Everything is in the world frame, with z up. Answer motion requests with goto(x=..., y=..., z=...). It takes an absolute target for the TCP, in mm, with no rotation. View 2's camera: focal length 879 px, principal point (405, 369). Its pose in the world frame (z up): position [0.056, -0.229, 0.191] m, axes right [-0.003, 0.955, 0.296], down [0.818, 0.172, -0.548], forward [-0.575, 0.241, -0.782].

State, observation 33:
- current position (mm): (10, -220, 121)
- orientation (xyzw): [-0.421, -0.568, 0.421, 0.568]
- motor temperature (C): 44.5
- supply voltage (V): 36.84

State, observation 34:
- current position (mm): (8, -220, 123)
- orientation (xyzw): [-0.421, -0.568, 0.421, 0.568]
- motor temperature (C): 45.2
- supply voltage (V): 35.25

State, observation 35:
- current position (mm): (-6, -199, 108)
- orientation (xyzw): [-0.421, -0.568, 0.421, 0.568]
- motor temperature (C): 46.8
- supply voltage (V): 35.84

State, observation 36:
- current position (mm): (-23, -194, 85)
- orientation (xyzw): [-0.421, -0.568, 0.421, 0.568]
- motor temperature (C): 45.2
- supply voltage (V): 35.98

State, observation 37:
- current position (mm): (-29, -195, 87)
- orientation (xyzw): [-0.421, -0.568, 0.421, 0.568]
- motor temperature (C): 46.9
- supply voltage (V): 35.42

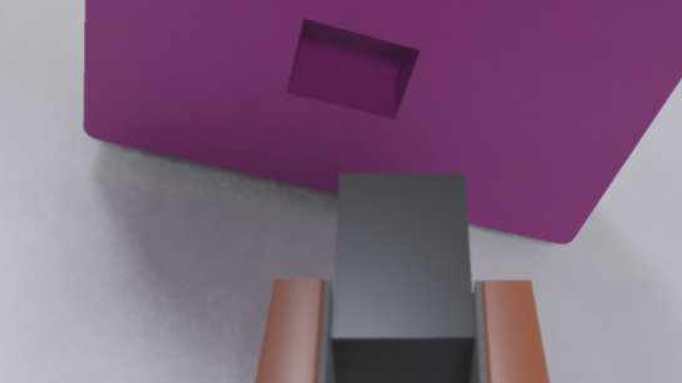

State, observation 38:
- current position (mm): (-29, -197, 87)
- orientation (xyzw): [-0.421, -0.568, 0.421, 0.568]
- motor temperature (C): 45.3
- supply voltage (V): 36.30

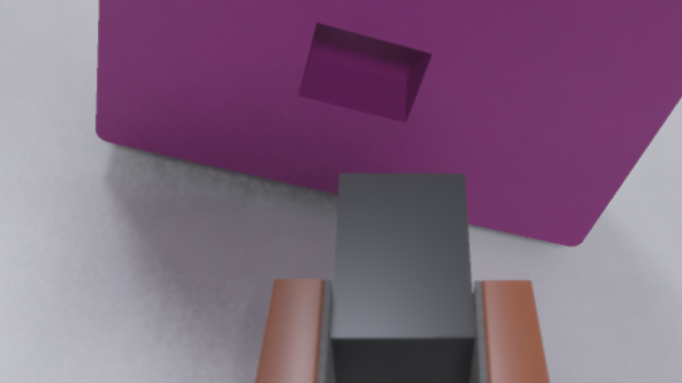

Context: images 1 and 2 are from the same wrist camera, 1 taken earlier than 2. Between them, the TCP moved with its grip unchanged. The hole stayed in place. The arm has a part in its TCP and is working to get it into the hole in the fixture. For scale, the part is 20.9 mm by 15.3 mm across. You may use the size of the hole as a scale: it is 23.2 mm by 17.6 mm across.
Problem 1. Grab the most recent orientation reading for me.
[-0.421, -0.568, 0.421, 0.568]

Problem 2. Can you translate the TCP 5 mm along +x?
goto(x=-24, y=-197, z=87)

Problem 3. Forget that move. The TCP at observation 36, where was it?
(-23, -194, 85)
